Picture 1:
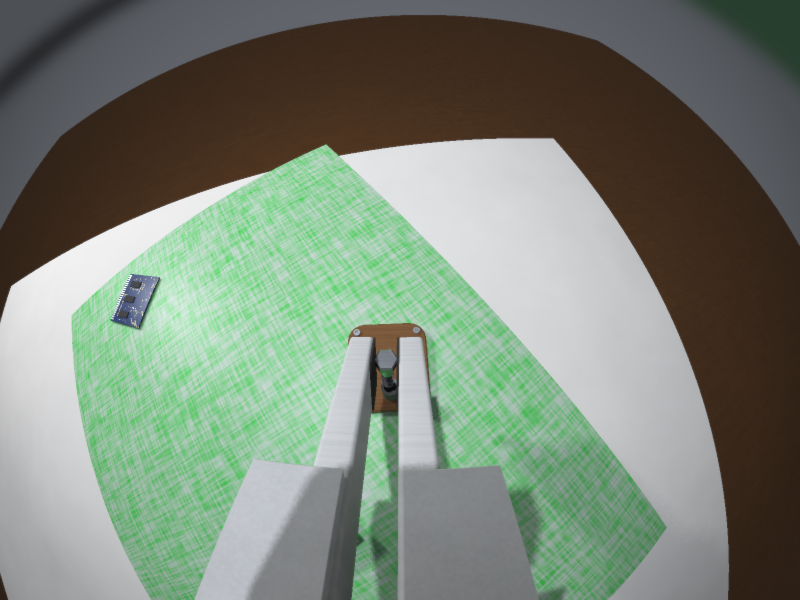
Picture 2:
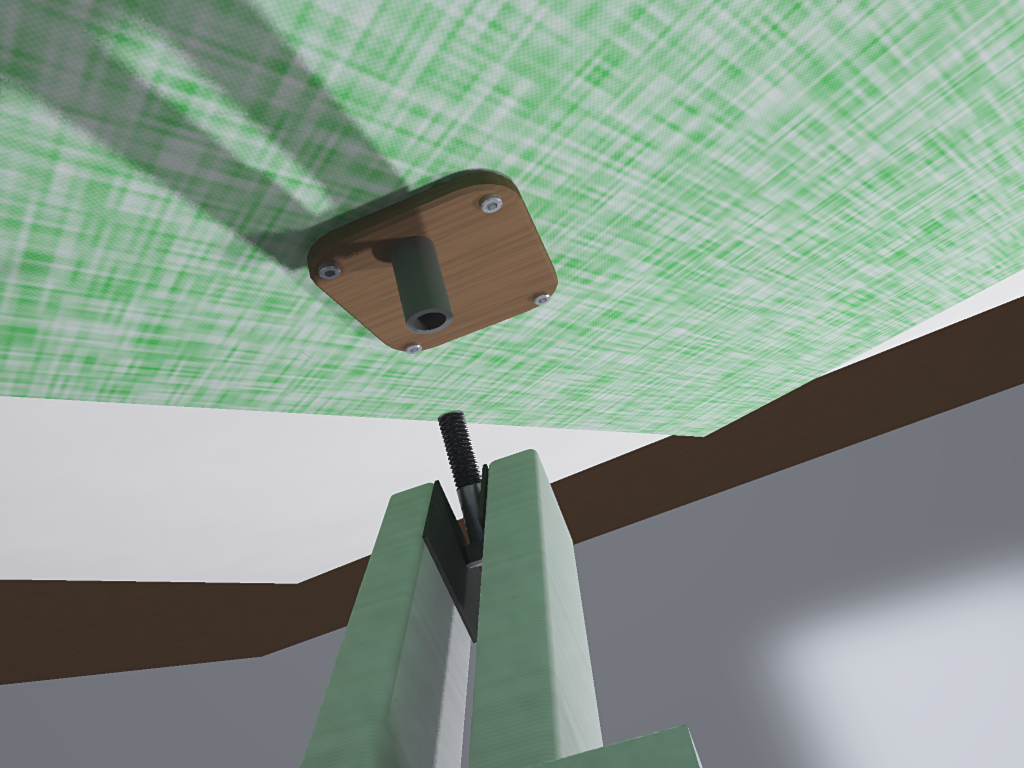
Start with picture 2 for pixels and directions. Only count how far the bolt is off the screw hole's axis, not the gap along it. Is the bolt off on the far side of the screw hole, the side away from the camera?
No

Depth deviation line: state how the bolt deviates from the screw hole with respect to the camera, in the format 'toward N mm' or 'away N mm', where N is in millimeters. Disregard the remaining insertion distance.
toward 2.5 mm

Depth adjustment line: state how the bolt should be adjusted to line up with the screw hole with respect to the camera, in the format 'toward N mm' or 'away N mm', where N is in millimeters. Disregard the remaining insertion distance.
away 2.5 mm

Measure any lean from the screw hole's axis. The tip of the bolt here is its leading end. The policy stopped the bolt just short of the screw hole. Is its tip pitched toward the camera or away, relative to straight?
Its tip is pitched toward the camera.
